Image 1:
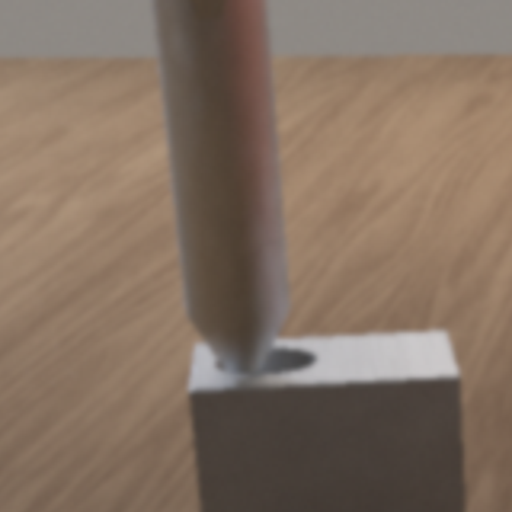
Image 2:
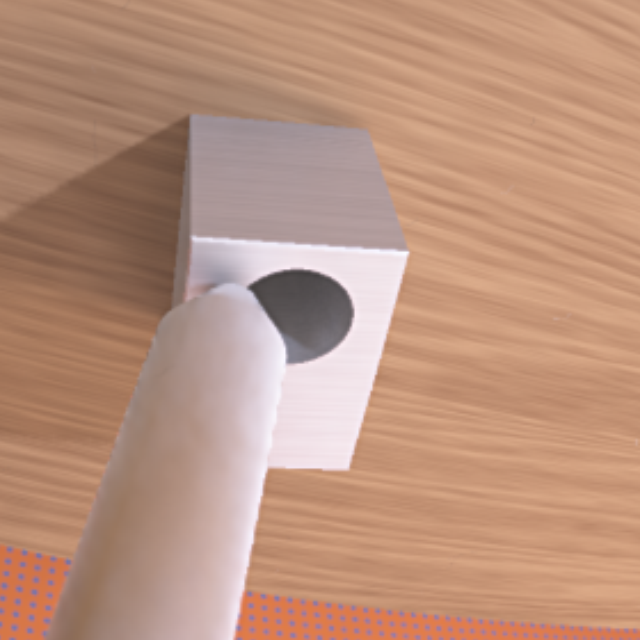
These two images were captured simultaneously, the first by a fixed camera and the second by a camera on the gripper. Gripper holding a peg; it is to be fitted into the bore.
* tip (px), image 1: (243, 364)
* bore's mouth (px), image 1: (266, 361)
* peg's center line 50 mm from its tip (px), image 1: (223, 151)
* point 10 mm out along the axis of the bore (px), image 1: (262, 318)
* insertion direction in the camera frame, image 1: [0.02, 0.91, 0.42]
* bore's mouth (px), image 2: (292, 318)
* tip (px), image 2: (232, 303)
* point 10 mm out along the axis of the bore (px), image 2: (297, 353)
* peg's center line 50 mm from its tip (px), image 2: (176, 509)
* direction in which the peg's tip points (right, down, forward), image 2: [0.16, -0.51, 0.84]
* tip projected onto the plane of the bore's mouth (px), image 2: (232, 294)
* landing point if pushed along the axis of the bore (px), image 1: (244, 376)

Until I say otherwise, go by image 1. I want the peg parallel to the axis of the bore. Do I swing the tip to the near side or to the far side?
near side

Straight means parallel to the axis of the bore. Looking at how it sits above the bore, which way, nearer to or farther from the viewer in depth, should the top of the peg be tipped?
Away from the viewer

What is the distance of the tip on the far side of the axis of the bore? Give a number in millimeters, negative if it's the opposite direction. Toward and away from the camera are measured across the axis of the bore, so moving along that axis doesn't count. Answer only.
-12.1

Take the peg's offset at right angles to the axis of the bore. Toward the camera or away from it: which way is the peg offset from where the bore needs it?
Toward
